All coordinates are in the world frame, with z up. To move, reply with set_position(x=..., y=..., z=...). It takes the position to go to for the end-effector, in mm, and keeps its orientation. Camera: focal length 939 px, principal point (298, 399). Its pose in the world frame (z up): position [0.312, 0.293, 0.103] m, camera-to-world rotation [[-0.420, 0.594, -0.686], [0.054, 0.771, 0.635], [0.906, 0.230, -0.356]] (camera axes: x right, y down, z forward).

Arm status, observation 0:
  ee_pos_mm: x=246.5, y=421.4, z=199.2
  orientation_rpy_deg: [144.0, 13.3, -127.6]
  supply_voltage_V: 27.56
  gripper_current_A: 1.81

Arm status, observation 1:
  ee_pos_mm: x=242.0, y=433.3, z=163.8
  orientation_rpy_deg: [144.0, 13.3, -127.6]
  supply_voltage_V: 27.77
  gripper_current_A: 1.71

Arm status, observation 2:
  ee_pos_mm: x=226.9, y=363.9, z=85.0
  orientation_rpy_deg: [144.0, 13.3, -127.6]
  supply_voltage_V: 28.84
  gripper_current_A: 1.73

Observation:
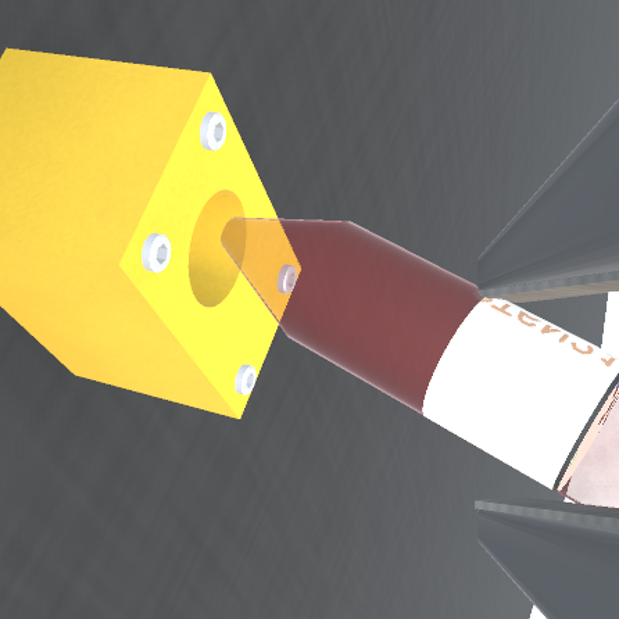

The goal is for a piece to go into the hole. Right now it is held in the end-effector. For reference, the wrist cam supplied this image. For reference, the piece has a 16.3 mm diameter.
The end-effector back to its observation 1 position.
set_position(x=242.0, y=433.3, z=163.8)

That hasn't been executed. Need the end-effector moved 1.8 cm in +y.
set_position(x=226.9, y=381.9, z=85.0)
